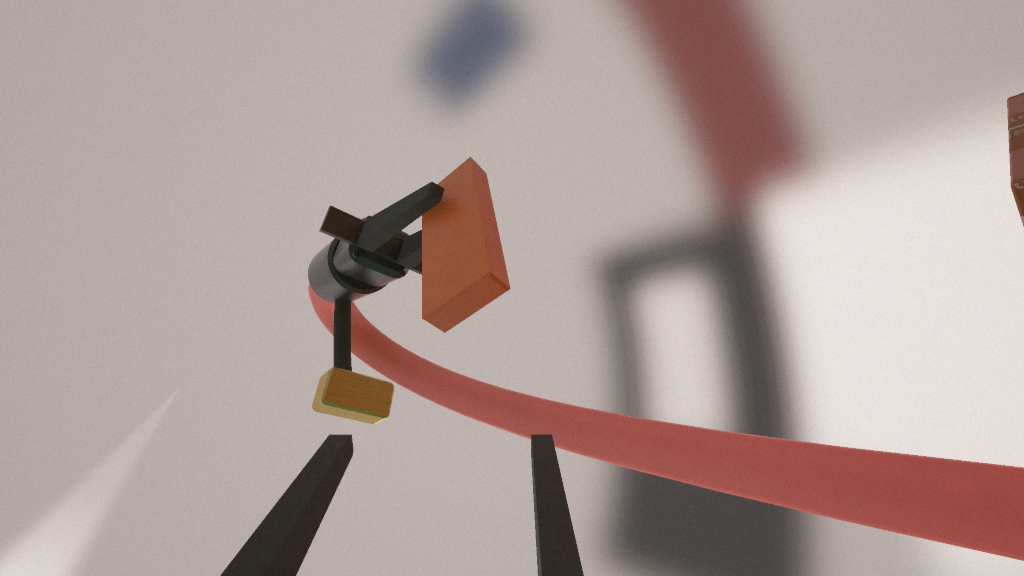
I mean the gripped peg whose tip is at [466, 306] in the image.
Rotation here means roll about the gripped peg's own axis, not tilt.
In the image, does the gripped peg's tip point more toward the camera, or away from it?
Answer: toward
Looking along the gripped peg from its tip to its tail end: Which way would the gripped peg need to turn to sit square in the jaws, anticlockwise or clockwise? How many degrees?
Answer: 14° anticlockwise
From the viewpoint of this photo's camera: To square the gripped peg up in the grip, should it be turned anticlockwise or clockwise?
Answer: anticlockwise
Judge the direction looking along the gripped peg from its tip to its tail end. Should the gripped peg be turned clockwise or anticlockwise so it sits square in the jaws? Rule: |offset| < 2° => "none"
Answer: anticlockwise
